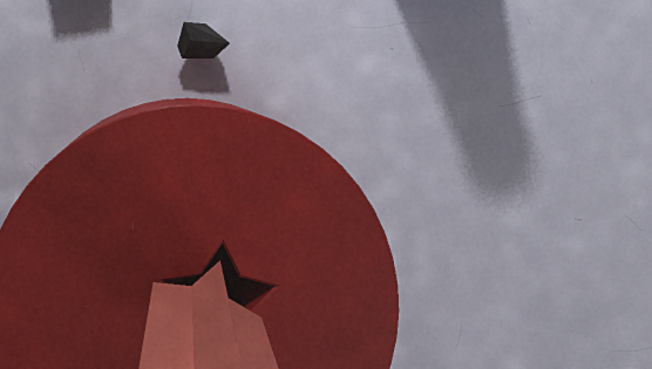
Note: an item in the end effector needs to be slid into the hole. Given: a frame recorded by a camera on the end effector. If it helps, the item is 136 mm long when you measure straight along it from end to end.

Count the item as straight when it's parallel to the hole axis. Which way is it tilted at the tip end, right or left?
right

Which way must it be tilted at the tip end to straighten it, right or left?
left

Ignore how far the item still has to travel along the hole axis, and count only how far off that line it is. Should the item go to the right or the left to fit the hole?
It should go to the right.

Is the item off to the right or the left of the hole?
It's off to the left.

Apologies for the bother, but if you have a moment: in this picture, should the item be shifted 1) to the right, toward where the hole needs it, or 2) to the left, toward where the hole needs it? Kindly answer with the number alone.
1

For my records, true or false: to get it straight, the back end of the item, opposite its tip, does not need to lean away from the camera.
False

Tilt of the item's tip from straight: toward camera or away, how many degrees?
Away, 2°

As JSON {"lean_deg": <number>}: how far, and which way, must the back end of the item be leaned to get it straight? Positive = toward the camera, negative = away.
{"lean_deg": -2}

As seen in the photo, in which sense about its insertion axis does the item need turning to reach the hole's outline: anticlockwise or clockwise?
anticlockwise
